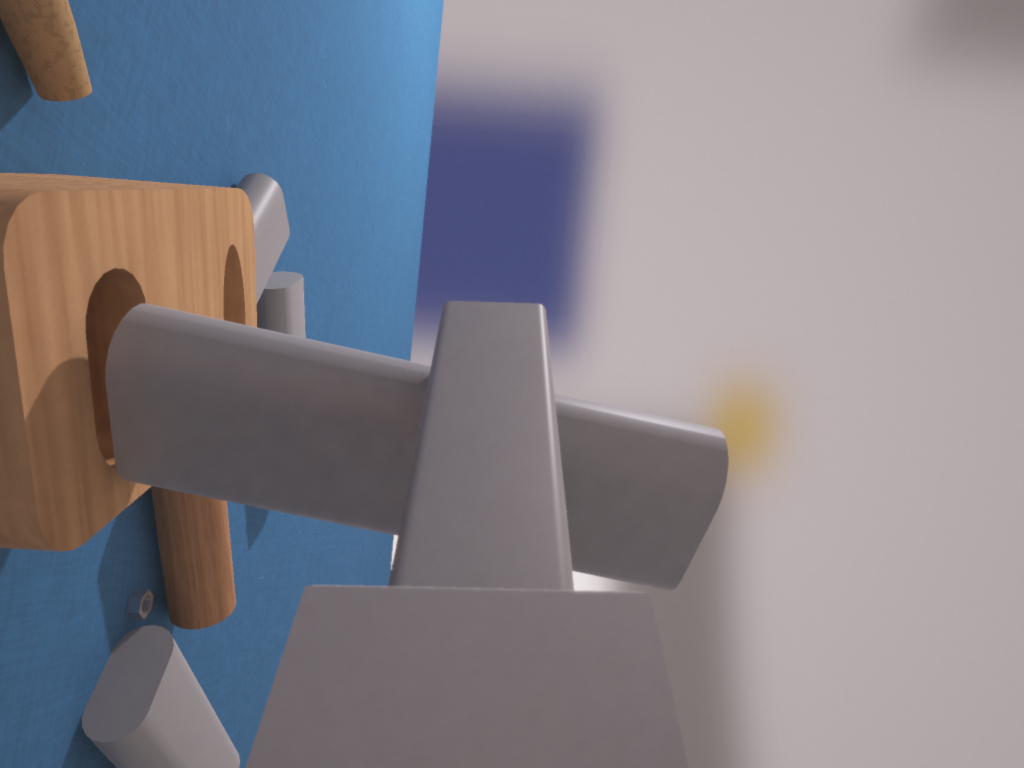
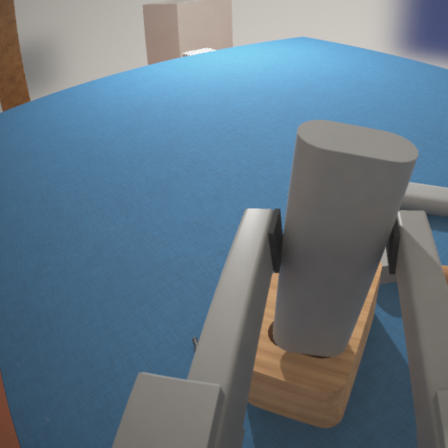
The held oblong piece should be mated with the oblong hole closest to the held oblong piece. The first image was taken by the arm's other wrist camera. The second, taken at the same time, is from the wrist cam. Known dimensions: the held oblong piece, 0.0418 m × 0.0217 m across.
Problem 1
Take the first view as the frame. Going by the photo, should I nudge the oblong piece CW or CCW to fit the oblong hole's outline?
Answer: Nudge it 15° CW.
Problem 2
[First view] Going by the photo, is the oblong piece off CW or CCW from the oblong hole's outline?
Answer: It's off 15° CCW.
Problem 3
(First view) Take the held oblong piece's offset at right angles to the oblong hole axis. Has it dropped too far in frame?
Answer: Yes
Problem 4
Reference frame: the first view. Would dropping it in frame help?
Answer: No
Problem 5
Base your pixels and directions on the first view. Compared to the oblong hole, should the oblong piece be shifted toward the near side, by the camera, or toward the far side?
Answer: Toward the far side, 1.1 mm.
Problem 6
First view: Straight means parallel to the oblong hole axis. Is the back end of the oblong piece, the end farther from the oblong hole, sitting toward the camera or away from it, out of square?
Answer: Away from it
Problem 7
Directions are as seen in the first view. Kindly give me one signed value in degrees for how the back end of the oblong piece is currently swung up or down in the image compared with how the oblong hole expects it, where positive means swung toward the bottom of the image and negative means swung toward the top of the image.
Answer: +8°
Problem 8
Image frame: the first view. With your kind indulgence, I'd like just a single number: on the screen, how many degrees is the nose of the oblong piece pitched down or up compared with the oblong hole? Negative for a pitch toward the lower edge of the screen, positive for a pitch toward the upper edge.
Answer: +8°
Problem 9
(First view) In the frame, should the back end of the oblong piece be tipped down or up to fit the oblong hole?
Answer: up
